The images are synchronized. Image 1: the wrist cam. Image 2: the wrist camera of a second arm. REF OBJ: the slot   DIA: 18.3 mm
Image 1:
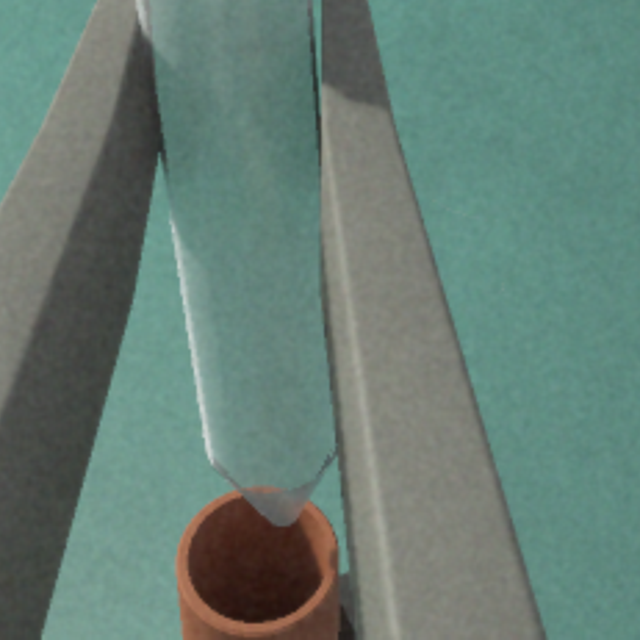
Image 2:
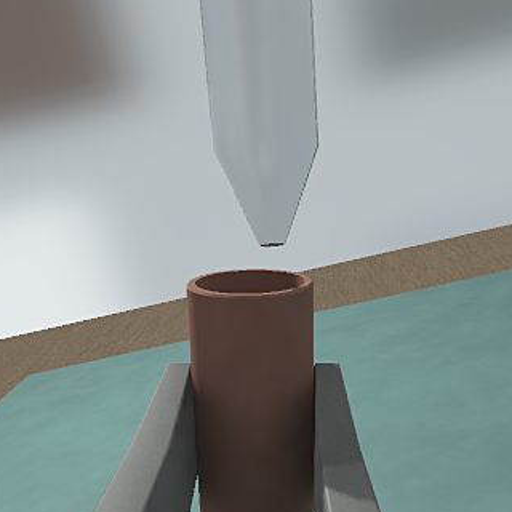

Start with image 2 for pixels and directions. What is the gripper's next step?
Swing the held test tube's tail end 2.5° right and 2.2° toward the camera, pivoting on its tip. Shift the held test tube 3.8 mm left. Then push it straight in.
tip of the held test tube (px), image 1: (283, 511)
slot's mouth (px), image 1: (258, 555)
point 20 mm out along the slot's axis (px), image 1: (254, 453)
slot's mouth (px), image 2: (250, 281)
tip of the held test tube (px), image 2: (272, 245)
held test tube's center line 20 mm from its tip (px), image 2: (263, 117)
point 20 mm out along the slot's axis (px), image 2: (246, 157)
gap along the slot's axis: 6.0 mm
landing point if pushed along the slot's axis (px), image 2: (273, 280)
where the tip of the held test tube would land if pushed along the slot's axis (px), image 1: (283, 540)

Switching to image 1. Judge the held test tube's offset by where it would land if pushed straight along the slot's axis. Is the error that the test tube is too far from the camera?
Yes

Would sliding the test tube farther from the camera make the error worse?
Yes

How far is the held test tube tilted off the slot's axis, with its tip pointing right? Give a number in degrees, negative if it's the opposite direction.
3.3

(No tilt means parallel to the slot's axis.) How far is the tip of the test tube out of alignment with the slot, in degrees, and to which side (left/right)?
3.3 degrees, right
